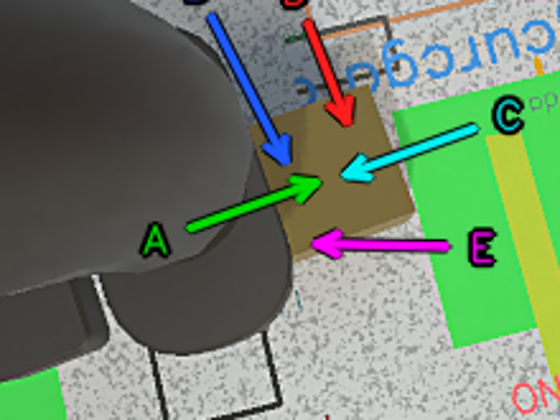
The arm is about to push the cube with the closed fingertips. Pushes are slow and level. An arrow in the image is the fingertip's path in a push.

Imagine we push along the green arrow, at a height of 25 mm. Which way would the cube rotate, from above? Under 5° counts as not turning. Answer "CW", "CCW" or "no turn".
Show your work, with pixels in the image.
The push goes from (190, 228) to (315, 182).
In the image, it goes mostly right.
The center of mass is at (327, 177).
The push's line passes through the center of mass.
Pushing right, through the center of mass, slides it with almost no turn.
Answer: no turn
